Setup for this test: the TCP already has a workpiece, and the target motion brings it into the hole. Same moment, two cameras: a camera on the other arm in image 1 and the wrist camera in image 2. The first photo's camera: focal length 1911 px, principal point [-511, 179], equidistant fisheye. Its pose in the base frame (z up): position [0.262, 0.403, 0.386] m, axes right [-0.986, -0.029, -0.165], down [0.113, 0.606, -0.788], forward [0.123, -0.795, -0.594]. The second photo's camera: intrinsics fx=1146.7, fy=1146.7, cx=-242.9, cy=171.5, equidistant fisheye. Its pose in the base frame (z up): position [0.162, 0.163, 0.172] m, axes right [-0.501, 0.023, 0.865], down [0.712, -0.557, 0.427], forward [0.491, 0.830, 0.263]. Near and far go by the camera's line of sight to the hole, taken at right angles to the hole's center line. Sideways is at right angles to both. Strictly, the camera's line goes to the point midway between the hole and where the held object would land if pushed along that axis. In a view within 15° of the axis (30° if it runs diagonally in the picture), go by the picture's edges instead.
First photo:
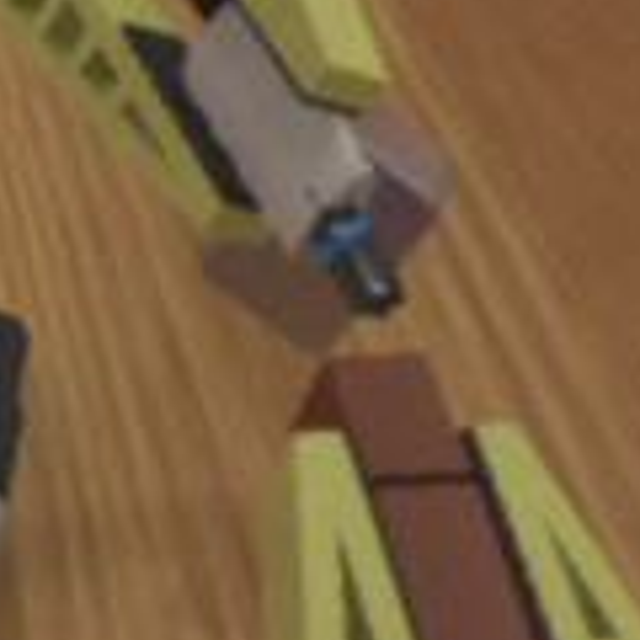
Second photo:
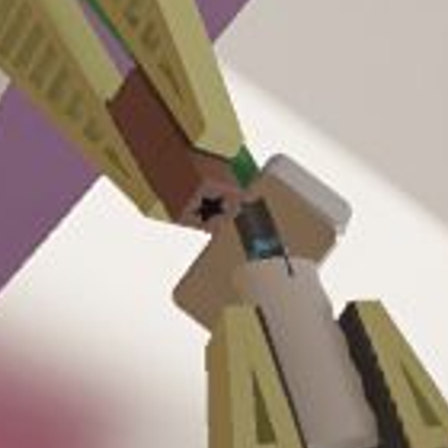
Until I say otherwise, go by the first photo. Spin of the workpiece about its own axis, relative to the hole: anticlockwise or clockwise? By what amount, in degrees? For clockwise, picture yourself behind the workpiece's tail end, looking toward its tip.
Unclear from this view: probably between 17 degrees anticlockwise and 49 degrees anticlockwise. A closer look or another angle would help.

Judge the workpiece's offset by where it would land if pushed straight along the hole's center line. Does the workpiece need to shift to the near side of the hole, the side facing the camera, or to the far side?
near

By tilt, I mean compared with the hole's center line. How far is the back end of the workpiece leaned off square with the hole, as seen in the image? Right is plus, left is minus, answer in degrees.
-8°
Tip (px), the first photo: [384, 303]
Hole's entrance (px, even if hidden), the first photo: [357, 390]
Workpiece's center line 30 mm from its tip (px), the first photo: [249, 86]
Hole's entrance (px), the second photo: [209, 209]
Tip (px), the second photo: [251, 209]
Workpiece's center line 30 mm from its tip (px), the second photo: [318, 393]
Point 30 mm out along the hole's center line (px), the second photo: [287, 347]
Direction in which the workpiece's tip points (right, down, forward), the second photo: [-0.01, -0.71, 0.70]
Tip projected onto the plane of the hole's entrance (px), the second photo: [201, 130]
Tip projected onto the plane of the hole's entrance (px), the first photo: [446, 465]
